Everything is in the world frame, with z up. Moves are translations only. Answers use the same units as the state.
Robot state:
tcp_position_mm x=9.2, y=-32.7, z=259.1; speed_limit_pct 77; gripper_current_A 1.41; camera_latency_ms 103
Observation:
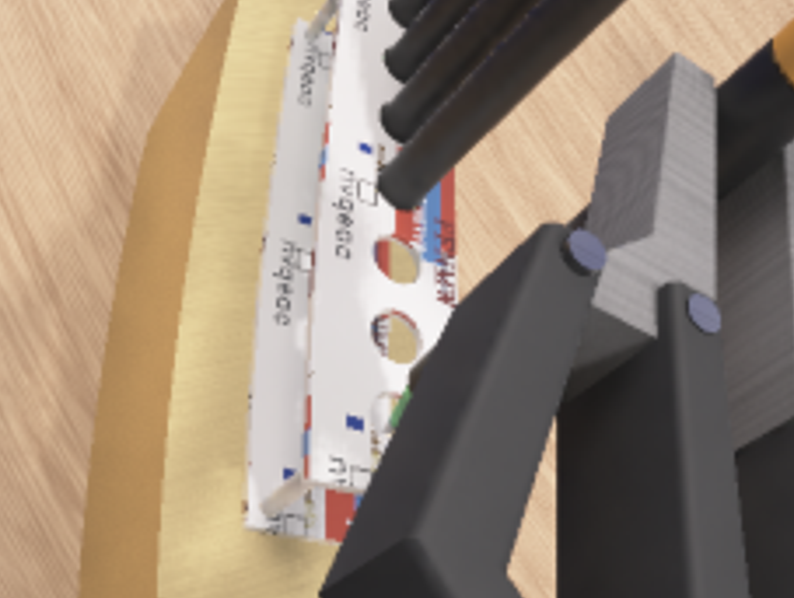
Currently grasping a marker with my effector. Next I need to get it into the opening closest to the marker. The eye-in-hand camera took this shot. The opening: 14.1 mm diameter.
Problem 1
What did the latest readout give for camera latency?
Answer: 103 ms

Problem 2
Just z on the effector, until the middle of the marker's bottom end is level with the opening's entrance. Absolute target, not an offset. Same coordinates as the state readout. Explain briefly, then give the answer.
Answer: Now at x=9.2, y=-32.7, z=259.1
Move by x=0.0, y=0.0, z=-3.3
x: 9.2 + 0.0 = 9.2
y: -32.7 + 0.0 = -32.7
z: 259.1 - 3.3 = 255.8
Answer: x=9.2, y=-32.7, z=255.8
